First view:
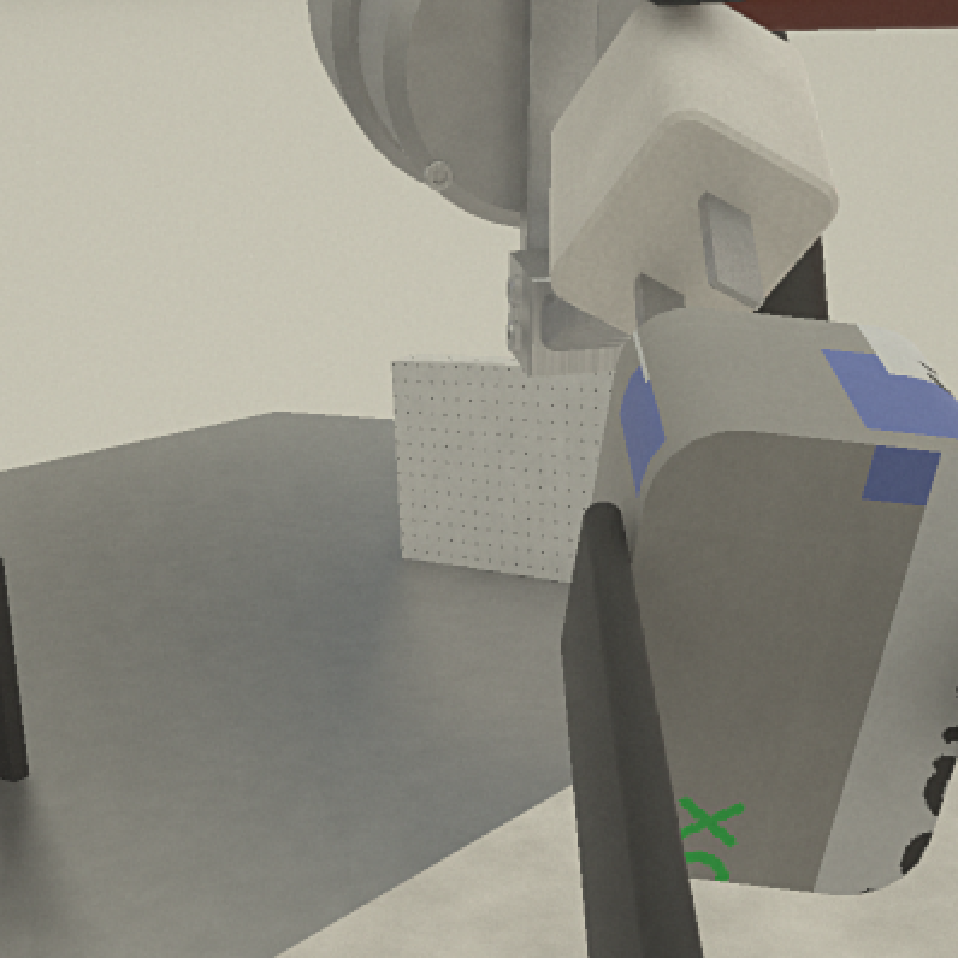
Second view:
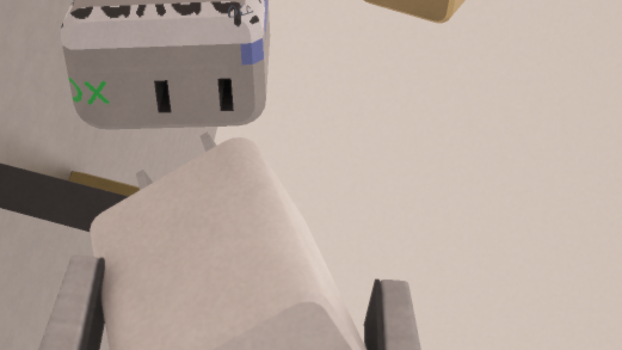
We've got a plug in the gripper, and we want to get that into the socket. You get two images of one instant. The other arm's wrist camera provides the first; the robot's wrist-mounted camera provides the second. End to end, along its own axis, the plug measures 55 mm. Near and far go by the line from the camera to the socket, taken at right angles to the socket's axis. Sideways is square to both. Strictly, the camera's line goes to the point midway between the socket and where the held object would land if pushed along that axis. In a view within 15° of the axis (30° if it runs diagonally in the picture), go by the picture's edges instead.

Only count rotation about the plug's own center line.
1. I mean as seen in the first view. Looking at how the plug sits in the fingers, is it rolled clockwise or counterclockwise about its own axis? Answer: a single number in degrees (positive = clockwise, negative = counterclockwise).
31
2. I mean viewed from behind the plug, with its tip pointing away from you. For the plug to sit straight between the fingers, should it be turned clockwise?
Yes
